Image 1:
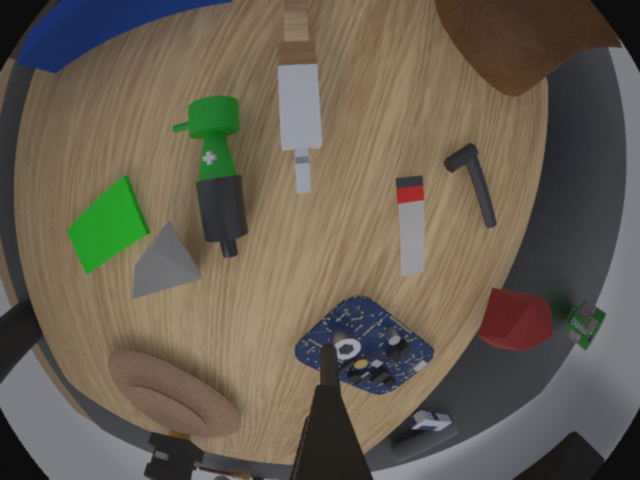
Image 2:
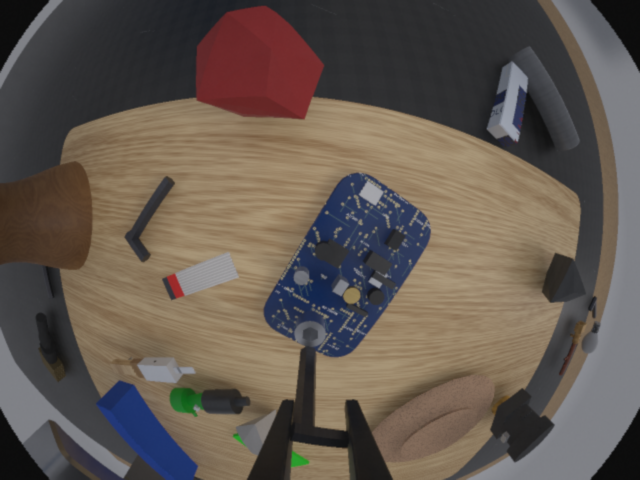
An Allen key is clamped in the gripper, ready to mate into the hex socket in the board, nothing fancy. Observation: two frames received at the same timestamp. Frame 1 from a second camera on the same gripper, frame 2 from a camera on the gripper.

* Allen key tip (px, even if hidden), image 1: (328, 348)
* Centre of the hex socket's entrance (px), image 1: (346, 349)
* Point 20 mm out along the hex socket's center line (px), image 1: (357, 386)
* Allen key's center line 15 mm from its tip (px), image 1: (329, 375)
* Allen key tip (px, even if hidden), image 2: (308, 351)
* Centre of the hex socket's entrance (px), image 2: (310, 334)
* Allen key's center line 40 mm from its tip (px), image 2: (303, 438)
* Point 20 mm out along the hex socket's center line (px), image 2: (309, 365)
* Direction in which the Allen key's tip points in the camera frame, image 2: [0.00, -0.25, 0.97]
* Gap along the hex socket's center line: 0.5 mm
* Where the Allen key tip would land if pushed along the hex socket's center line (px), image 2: (308, 350)
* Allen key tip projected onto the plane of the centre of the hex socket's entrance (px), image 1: (328, 347)
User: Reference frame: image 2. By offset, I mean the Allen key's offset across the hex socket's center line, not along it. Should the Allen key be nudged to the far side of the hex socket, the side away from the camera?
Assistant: No
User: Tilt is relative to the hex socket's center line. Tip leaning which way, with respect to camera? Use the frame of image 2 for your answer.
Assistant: Toward the camera.
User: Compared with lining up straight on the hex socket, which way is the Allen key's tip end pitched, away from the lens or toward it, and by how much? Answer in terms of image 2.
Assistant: Toward the lens, 7°
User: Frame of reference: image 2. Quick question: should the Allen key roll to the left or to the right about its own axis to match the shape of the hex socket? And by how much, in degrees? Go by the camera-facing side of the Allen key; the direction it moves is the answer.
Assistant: Right, 11 degrees
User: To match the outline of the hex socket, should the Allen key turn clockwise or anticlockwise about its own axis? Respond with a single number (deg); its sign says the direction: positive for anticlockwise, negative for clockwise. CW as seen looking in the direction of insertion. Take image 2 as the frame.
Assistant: -11
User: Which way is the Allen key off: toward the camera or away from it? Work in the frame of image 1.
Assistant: Toward the camera, 3.9 mm.
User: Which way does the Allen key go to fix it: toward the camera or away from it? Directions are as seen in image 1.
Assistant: Away from the camera, 3.9 mm.
